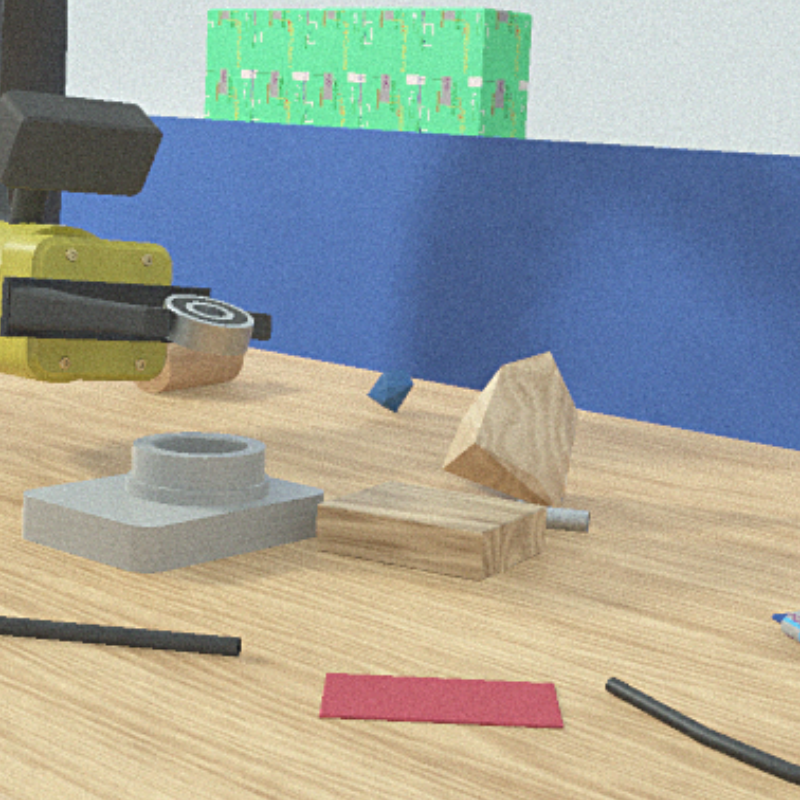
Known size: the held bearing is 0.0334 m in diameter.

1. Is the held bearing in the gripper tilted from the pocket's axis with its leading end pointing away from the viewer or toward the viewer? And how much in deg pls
away, 10°
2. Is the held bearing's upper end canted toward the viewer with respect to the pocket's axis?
yes
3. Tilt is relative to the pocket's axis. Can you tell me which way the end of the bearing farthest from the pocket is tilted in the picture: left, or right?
Right
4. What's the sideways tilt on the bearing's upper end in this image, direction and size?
Right, 11°
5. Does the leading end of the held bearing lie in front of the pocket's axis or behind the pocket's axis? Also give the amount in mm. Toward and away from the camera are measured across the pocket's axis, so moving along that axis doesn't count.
Hard to tell from this view: somewhere between 6.0 mm in front and 11.0 mm behind. A closer look or another angle would help.
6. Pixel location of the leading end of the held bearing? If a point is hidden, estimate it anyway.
(203, 338)
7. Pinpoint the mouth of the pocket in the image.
(199, 444)
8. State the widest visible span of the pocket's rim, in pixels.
91 px
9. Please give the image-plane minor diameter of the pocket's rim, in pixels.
17 px
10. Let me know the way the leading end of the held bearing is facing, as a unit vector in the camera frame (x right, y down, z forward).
[-0.27, 0.93, 0.27]
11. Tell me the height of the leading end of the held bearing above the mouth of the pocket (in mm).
39.4 mm
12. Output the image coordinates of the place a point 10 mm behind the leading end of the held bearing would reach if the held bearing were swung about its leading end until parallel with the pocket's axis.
(203, 311)
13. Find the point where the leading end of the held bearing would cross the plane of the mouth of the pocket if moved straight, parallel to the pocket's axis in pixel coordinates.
(199, 444)
